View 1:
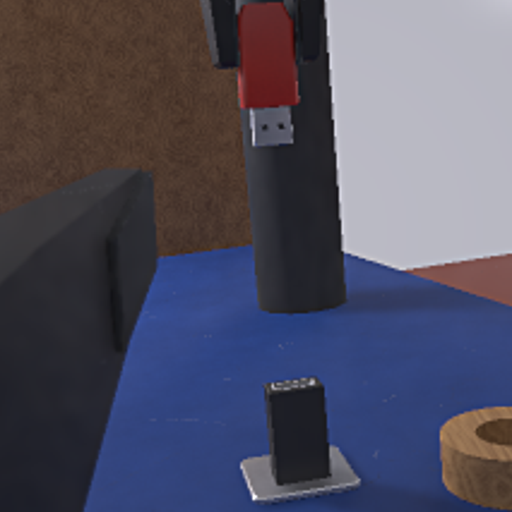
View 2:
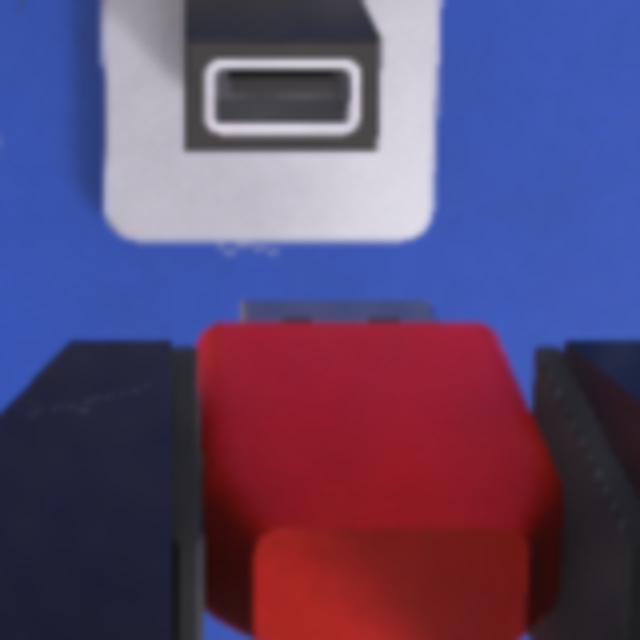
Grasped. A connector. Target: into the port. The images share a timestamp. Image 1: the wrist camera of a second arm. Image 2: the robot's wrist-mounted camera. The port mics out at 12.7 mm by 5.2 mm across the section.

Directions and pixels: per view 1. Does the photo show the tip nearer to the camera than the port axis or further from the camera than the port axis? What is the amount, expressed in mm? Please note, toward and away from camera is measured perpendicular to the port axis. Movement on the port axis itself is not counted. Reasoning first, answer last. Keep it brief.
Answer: Tip at [273, 145], port at [293, 384]
Gap along the axis ≈ 78.6 mm
Pushed straight in, it lands at [293, 384]
Its miss has a component of 0.2 px further from the camera
Scale that way ≈ 0.95 px/mm
Offset = 0.2 / 0.95 = 0.2 mm
Answer: Further, 0.2 mm
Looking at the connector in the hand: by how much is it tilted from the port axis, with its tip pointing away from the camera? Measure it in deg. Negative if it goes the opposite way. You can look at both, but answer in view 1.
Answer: 0
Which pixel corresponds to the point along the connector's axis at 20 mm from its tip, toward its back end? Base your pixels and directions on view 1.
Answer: [267, 81]
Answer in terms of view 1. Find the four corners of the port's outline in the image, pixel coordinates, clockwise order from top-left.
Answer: [273, 384], [310, 379], [314, 383], [275, 389]
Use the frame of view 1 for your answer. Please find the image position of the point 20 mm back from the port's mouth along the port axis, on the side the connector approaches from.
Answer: [288, 325]
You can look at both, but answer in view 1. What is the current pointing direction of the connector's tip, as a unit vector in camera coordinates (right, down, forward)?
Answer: [0.08, 0.99, 0.14]
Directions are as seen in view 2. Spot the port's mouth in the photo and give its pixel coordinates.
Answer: [282, 96]
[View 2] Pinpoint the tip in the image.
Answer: [334, 332]
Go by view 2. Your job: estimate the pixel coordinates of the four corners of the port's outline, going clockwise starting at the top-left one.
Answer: [214, 68], [351, 68], [350, 124], [213, 124]
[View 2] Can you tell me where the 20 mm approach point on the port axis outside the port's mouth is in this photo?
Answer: [292, 140]
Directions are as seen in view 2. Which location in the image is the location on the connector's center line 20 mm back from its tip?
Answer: [356, 432]
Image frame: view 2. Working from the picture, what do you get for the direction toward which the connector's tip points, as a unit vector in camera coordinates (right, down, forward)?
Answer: [0.00, -0.34, 0.94]
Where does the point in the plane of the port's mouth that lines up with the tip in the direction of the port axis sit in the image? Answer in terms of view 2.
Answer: [282, 98]
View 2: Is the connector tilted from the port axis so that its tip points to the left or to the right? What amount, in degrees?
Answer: 0 deg
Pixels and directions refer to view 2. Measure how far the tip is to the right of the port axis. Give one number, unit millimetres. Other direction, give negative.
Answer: 0.0
